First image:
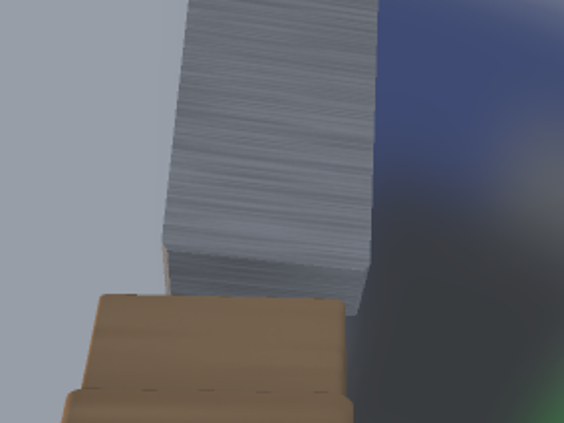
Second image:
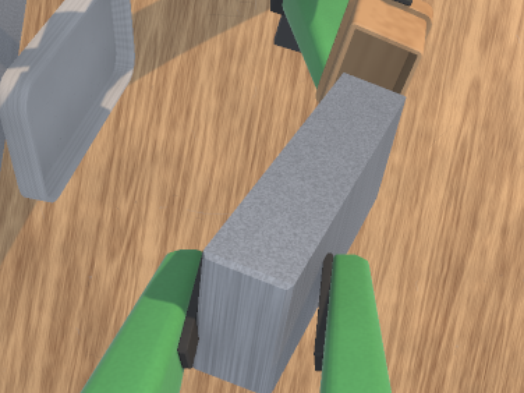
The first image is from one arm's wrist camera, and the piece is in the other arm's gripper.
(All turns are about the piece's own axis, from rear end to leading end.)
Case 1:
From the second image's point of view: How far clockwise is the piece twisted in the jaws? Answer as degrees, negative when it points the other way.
13
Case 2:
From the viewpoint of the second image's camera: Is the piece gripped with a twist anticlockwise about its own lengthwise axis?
No
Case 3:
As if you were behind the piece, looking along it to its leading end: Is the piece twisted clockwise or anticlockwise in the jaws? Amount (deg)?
13° clockwise
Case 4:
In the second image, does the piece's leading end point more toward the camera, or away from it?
Away
